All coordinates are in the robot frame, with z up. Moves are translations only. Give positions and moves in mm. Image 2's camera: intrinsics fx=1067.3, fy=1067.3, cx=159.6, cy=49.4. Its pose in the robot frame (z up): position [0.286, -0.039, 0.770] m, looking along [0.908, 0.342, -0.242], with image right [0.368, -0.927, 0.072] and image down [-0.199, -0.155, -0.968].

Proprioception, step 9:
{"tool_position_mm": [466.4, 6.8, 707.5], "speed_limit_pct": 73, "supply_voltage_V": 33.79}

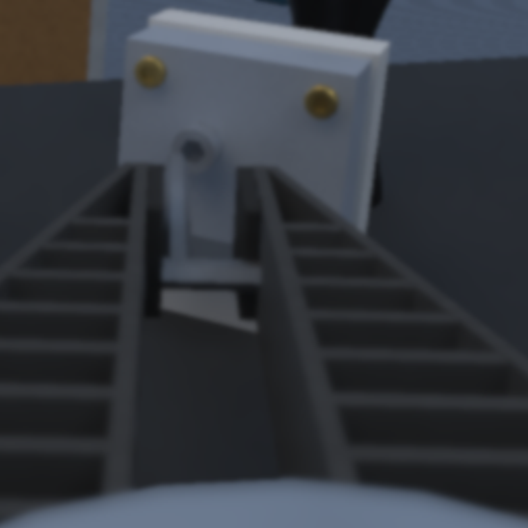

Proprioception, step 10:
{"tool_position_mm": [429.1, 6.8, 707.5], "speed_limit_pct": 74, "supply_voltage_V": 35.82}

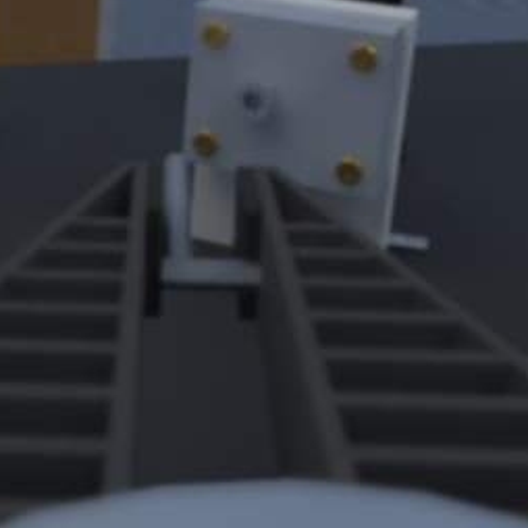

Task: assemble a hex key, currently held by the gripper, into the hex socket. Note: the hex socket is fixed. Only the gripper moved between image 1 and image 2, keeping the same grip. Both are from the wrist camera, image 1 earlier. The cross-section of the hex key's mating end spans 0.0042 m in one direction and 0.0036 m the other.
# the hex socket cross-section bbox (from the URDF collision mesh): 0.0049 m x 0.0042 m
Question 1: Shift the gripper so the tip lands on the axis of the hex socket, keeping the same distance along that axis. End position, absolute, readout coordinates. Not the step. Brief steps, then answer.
Now at [429.1, 6.8, 707.5]
Move by [0.0, -0.7, 0.3]
x: 429.1 + 0.0 = 429.1
y: 6.8 - 0.7 = 6.1
z: 707.5 + 0.3 = 707.8
So: [429.1, 6.1, 707.8]
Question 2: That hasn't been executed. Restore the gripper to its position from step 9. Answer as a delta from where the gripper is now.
[37.3, 0.0, 0.0]
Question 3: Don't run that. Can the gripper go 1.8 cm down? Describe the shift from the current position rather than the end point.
[0.0, 0.0, -18.0]
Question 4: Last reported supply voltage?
35.82 V
